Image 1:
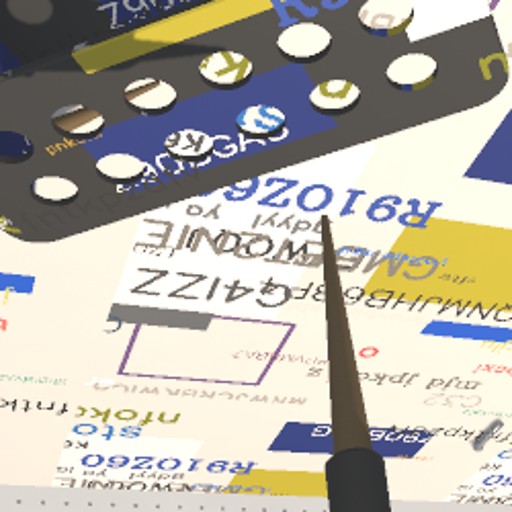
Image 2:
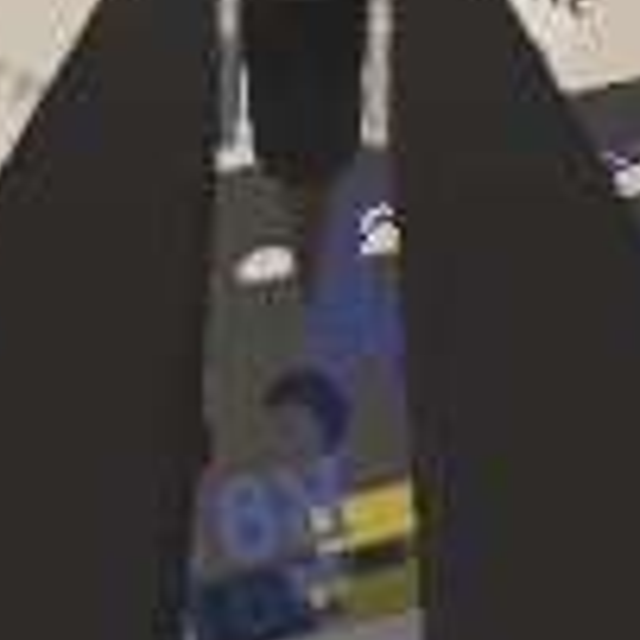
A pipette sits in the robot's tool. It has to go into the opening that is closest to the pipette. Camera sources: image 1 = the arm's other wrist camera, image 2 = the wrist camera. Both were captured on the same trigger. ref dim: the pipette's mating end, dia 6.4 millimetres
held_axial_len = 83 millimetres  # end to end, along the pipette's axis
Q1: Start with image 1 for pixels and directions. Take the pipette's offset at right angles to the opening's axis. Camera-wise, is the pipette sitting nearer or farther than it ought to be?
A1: farther
